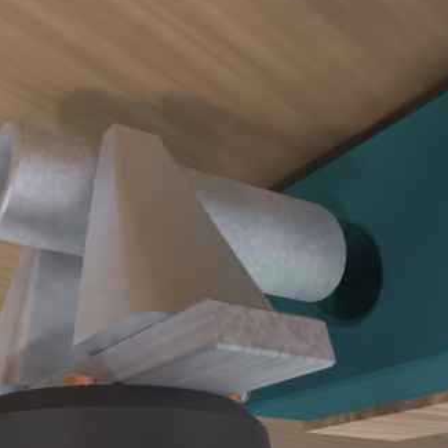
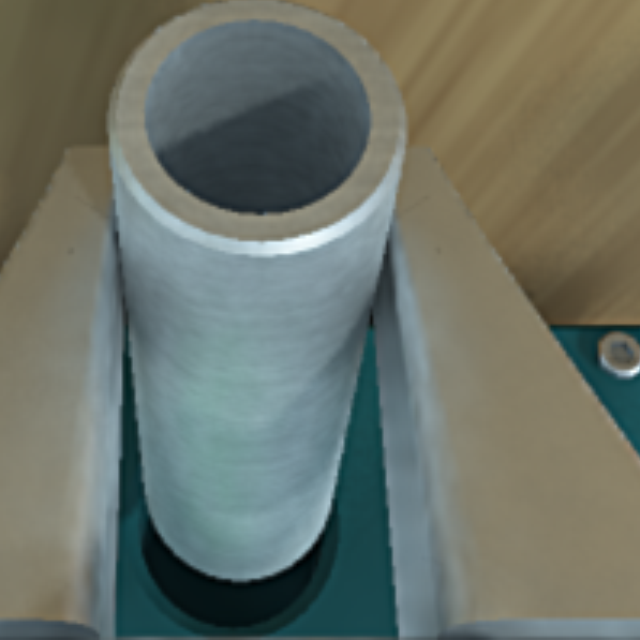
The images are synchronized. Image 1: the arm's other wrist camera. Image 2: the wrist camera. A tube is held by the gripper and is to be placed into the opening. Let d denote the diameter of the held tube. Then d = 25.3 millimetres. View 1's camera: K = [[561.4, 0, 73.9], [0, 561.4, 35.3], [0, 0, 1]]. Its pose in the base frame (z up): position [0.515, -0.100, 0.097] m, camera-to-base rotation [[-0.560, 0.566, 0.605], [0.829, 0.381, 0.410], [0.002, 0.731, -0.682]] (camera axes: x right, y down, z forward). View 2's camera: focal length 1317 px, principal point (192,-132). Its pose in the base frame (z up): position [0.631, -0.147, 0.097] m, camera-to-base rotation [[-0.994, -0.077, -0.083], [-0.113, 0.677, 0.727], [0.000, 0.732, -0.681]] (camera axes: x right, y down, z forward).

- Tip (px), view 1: (306,250)
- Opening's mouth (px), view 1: (334,266)
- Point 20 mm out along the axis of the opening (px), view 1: (279,253)
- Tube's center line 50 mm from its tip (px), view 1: (149,212)
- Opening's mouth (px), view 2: (231,519)
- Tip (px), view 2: (238,476)
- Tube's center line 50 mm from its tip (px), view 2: (246,315)
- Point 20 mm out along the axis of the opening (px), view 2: (234,469)
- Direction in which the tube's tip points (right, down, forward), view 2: [0.01, 0.68, 0.73]
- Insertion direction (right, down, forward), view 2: [0.00, 0.68, 0.73]
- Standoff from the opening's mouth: 10.2 mm
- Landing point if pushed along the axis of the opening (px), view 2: (236,501)
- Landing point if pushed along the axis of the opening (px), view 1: (334,257)
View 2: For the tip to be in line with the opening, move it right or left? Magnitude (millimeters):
Left, 0.5 mm
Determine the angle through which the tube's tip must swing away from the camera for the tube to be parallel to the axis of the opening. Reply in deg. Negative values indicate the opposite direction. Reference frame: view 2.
0
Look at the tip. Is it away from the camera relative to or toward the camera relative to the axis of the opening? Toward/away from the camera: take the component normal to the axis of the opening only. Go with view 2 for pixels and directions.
Away
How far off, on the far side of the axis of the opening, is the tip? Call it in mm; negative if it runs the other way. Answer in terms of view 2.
2.4
